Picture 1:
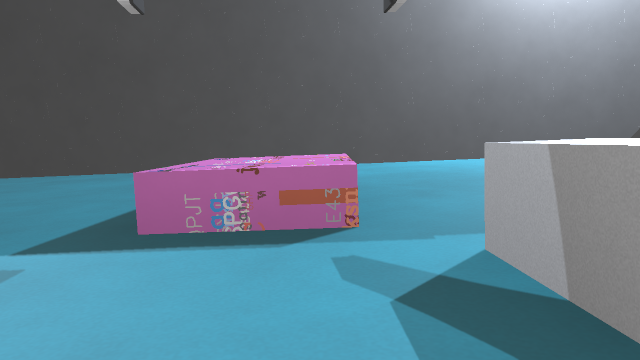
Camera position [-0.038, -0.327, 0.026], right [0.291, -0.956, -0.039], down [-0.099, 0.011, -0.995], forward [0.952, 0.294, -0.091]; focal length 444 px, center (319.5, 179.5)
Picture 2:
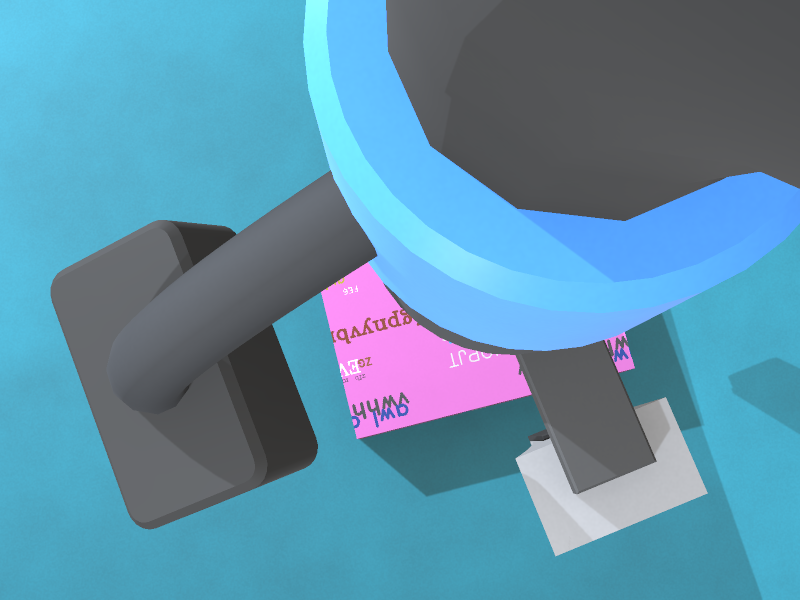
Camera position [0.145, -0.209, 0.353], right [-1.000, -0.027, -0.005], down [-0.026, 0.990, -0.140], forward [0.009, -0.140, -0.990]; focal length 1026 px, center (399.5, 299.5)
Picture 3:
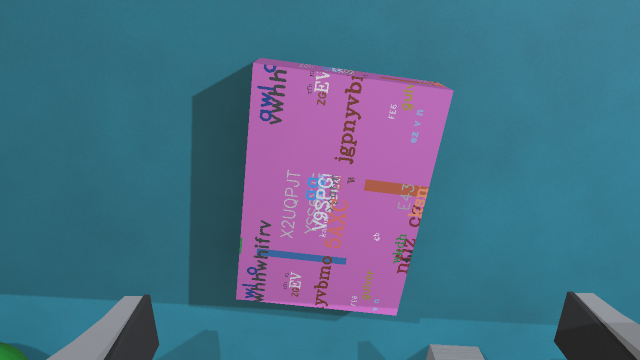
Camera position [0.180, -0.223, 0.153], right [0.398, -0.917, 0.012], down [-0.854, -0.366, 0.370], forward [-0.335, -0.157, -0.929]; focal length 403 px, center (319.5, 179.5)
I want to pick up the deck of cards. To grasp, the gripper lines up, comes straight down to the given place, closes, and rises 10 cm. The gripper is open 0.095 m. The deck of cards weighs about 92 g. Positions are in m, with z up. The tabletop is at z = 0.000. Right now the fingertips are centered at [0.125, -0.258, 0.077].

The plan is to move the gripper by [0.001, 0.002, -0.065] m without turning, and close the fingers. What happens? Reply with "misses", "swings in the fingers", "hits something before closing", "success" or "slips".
success
